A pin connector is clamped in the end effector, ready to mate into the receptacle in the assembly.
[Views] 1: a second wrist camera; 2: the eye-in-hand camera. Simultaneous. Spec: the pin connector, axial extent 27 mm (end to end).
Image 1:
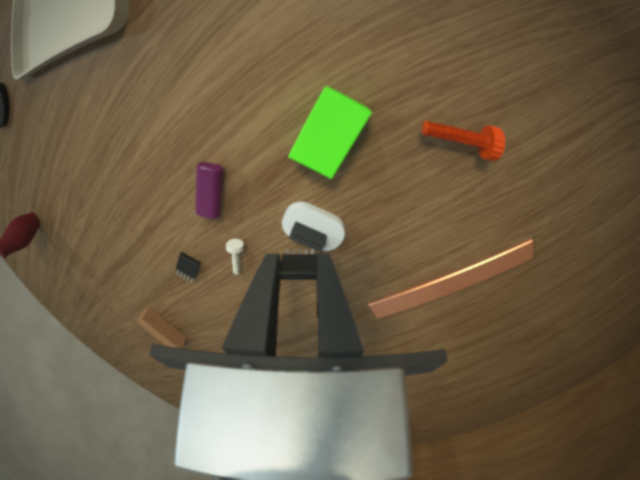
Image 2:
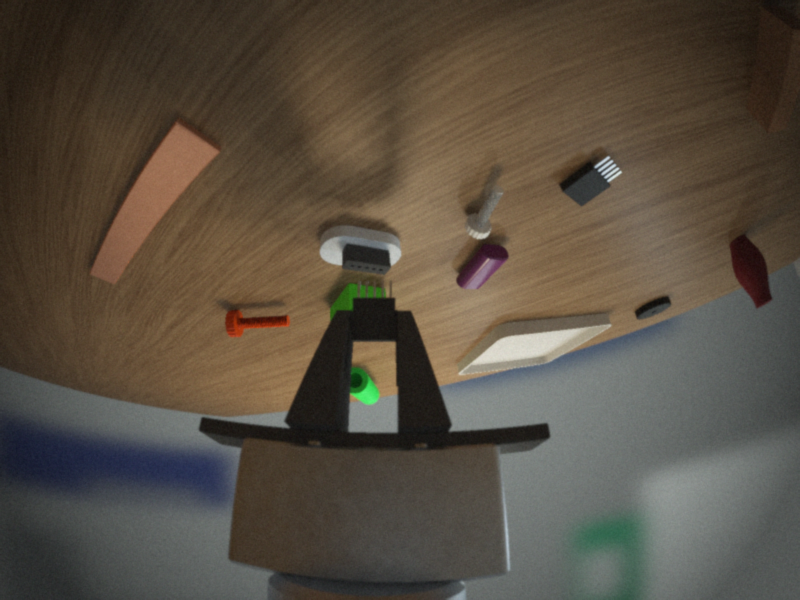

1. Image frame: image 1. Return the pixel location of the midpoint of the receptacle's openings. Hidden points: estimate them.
[307, 240]

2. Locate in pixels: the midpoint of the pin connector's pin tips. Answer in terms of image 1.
[300, 249]

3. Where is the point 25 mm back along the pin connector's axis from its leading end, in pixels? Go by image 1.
[297, 274]

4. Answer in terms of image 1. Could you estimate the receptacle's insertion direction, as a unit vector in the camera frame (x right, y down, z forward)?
[0.09, -0.58, 0.81]

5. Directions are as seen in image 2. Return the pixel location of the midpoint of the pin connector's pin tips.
[374, 281]

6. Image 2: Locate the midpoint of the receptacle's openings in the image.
[366, 267]

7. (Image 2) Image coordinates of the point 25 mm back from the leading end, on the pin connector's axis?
[373, 336]

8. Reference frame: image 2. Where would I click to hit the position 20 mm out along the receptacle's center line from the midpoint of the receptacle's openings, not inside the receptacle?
[369, 307]

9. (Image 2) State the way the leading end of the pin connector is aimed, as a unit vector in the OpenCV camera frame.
[0.00, -0.95, 0.30]

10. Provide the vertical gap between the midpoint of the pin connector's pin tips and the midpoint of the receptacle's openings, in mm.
8 mm

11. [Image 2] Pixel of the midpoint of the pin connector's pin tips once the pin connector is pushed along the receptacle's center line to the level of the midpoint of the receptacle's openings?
[373, 266]

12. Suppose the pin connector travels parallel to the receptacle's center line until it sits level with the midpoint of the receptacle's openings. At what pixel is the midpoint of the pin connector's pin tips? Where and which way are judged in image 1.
[301, 241]

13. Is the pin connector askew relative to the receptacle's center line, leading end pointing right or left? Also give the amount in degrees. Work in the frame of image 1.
left, 4°

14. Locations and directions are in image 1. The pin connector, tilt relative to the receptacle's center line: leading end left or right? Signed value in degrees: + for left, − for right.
4

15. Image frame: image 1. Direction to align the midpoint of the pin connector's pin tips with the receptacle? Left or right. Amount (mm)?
right, 3 mm

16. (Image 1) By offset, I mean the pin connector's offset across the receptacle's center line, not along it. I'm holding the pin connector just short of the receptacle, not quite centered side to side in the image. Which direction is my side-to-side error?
Leftward.

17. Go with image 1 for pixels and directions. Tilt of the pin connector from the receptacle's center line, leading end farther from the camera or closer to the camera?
farther

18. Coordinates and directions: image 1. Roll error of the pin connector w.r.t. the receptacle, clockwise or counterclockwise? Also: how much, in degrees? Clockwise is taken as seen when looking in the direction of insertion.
counterclockwise, 25°

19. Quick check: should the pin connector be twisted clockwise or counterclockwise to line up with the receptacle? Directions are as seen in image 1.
clockwise
